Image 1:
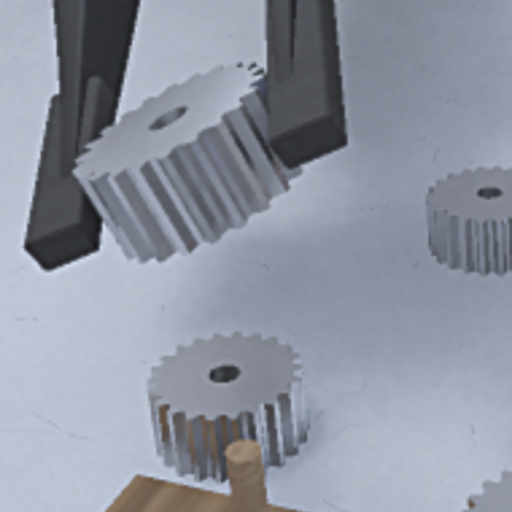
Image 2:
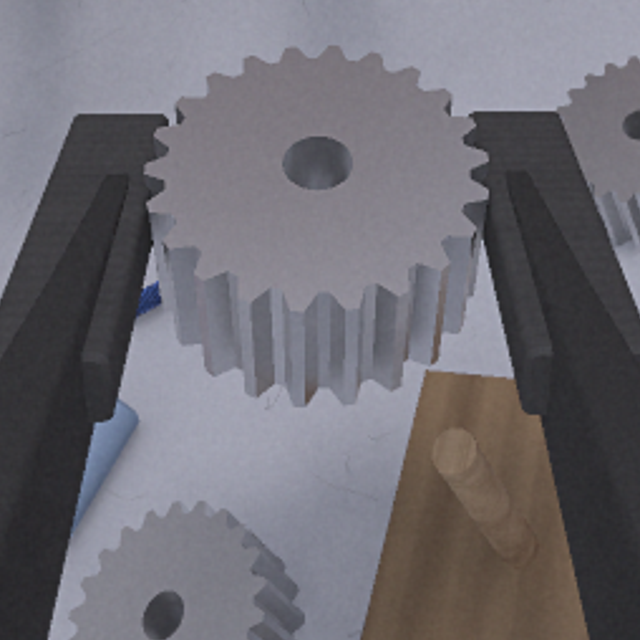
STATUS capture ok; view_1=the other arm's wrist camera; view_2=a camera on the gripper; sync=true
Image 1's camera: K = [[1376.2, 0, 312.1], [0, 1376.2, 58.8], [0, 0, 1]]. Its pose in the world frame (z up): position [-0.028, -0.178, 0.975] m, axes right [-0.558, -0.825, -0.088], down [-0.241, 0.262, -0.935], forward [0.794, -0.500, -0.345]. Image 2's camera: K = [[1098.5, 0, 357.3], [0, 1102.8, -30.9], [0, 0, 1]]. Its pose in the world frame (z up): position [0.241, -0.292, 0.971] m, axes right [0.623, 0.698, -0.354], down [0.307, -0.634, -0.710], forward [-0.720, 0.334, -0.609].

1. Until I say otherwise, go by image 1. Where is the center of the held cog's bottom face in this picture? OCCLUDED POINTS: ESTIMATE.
[214, 199]
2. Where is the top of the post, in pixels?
[243, 450]
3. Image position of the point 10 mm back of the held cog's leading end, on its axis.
[186, 150]
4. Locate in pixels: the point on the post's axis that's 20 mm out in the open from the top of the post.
[231, 355]
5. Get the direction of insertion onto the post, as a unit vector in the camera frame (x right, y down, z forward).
[0.09, 0.93, 0.34]
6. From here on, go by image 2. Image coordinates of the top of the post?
[453, 451]
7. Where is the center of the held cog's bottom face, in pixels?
[318, 260]
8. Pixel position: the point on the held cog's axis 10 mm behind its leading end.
[317, 202]
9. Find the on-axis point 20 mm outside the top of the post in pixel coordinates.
[407, 382]
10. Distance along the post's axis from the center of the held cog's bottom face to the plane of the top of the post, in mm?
50.1 mm
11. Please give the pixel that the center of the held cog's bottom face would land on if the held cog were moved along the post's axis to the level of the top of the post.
[452, 457]
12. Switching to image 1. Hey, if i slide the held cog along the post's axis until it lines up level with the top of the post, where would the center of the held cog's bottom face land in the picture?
[245, 448]
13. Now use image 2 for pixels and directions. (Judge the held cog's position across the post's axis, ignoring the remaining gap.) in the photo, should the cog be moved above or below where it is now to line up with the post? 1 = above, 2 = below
1
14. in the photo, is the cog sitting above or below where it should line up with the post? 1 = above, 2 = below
2
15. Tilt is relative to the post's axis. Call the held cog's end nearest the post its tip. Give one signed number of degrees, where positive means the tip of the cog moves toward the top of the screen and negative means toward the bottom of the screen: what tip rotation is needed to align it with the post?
1.7
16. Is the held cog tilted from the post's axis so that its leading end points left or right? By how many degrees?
21.9 degrees left
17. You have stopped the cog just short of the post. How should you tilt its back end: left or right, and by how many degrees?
Left, 21.9°
